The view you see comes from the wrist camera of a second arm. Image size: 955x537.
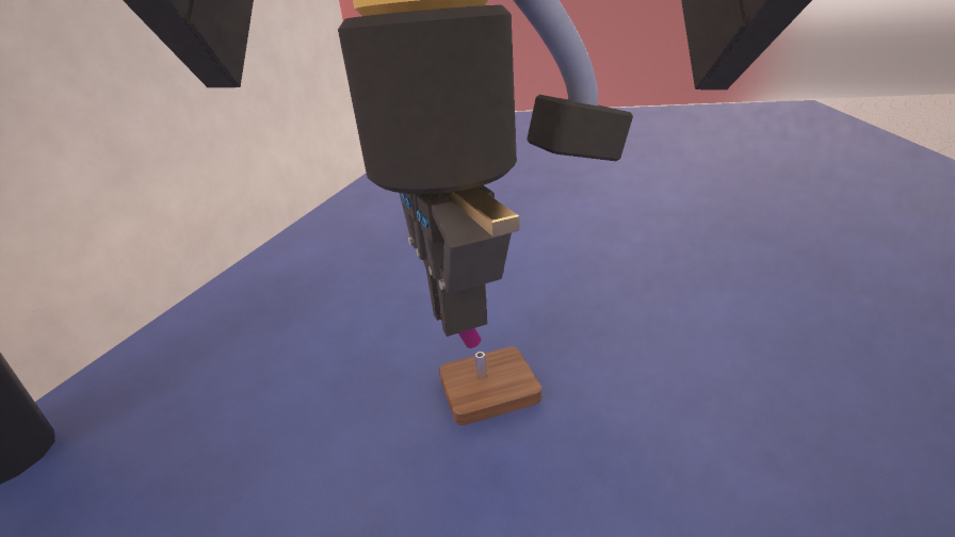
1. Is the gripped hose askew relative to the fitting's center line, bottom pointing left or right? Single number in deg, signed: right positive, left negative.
19
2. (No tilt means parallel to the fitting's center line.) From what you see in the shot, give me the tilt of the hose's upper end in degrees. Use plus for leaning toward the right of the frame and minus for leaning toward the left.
-19°
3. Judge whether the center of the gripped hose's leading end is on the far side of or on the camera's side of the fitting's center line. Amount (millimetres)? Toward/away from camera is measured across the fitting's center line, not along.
Far side, 3 mm
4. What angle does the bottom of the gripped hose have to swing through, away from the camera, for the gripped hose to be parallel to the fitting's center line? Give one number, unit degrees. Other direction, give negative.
-7
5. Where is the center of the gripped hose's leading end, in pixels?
[473, 342]
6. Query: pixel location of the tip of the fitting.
[479, 354]
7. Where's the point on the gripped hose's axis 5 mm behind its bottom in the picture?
[469, 336]
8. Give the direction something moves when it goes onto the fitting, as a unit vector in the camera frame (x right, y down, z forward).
[0.08, 0.88, 0.47]
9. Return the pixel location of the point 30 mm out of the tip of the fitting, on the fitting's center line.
[475, 309]
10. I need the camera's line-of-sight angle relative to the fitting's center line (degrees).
51°
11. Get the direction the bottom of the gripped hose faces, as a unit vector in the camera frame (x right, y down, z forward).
[0.39, 0.74, 0.55]
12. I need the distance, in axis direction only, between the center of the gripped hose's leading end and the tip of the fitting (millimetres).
7 mm
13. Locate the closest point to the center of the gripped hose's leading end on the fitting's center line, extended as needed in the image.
[479, 344]
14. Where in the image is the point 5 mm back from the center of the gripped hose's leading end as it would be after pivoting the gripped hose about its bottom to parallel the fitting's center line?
[472, 334]
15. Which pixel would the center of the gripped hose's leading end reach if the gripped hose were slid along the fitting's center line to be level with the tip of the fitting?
[474, 352]
